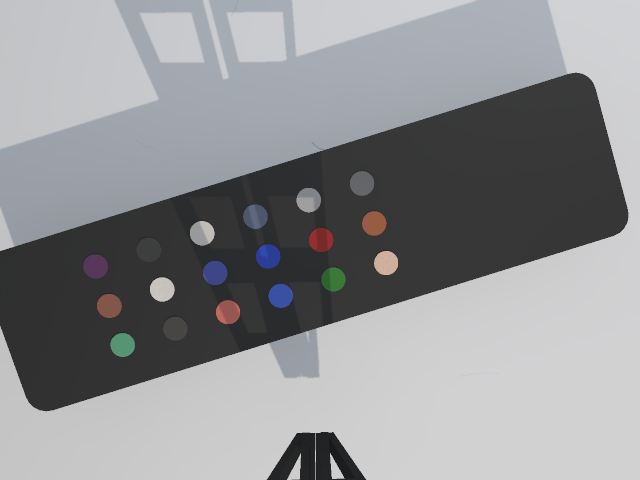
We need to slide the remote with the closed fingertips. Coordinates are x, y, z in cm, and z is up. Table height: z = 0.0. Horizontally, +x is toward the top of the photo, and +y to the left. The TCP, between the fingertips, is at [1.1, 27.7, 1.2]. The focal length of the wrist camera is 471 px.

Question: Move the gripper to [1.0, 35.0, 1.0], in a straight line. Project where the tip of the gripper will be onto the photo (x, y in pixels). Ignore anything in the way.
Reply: [83, 442]

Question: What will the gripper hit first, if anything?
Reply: Nothing

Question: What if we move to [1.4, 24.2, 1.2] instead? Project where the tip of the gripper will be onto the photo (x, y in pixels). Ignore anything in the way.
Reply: [427, 427]

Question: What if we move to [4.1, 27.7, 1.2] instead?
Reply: [315, 343]
